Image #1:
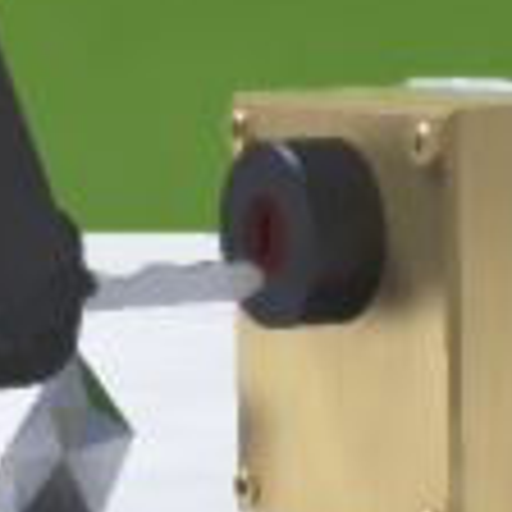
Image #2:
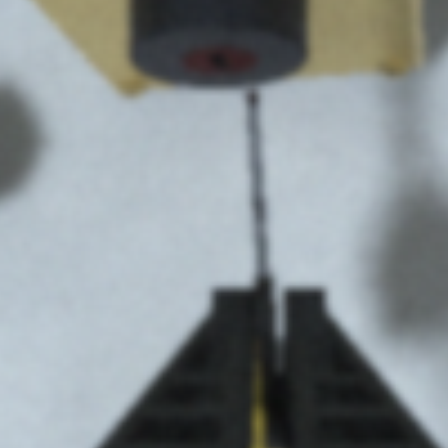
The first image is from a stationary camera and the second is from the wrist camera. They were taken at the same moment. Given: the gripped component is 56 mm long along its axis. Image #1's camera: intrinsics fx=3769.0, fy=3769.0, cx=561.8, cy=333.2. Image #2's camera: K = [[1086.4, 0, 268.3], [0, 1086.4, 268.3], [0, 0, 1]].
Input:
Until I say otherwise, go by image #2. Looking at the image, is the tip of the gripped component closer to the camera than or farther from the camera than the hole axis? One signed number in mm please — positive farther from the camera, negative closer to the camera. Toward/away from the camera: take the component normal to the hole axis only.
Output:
4.8
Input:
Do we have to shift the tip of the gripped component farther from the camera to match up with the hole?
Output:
No
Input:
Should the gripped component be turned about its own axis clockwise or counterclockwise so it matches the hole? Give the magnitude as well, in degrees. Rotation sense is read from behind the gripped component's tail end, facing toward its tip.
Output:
Counterclockwise, 9°
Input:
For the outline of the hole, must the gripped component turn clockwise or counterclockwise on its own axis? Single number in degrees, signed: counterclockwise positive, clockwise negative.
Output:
9
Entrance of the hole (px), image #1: (265, 234)
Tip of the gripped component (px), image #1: (259, 276)
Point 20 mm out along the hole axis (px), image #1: (144, 242)
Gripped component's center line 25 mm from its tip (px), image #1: (109, 287)
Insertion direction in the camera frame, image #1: [0.82, -0.07, 0.57]
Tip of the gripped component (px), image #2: (251, 92)
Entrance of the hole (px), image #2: (219, 61)
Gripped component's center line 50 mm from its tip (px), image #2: (271, 411)
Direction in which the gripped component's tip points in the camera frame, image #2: [-0.06, -0.98, 0.17]
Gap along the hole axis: 3.4 mm
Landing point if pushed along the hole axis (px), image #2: (251, 71)
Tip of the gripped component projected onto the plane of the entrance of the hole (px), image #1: (279, 275)
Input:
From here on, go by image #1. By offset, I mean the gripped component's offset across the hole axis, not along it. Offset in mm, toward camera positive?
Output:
3.3 mm
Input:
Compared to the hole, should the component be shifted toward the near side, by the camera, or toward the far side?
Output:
Toward the far side, 3.3 mm.
